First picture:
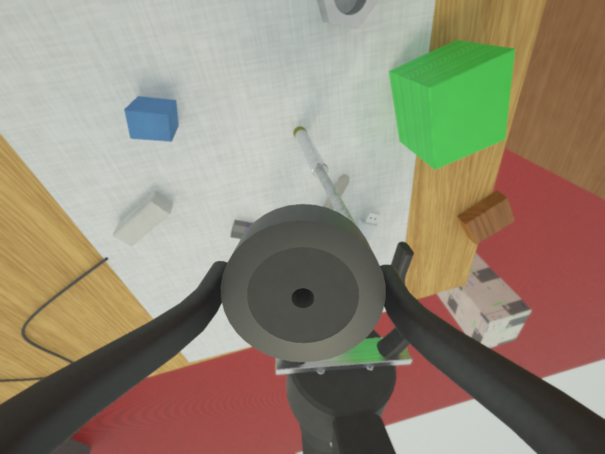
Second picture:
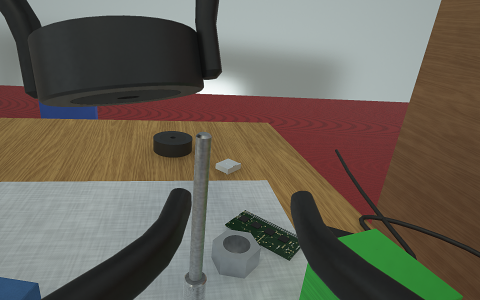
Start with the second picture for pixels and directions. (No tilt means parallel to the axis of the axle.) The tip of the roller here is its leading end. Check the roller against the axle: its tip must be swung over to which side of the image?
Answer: Left

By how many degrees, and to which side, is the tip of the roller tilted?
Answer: 9° to the right

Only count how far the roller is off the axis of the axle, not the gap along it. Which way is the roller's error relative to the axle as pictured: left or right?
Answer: Left

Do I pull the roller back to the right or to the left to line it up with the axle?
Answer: right

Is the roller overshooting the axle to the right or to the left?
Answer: left

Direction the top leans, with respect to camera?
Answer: Away from the camera.
